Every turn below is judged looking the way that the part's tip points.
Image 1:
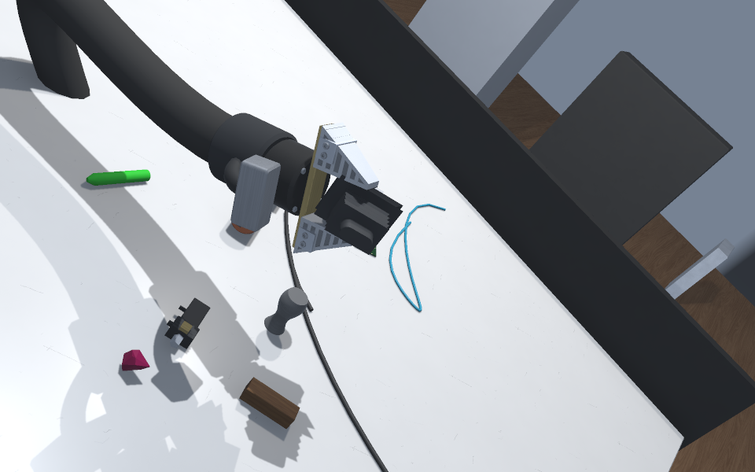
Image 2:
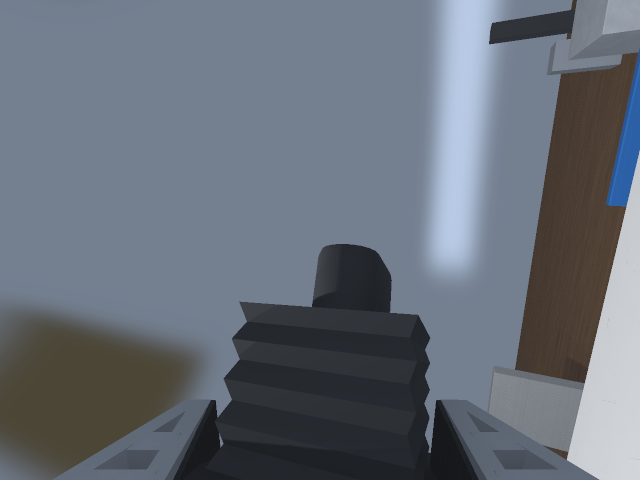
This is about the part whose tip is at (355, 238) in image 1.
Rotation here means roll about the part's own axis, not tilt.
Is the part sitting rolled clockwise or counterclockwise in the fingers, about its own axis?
counterclockwise
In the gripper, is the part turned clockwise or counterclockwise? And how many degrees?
19.3° counterclockwise
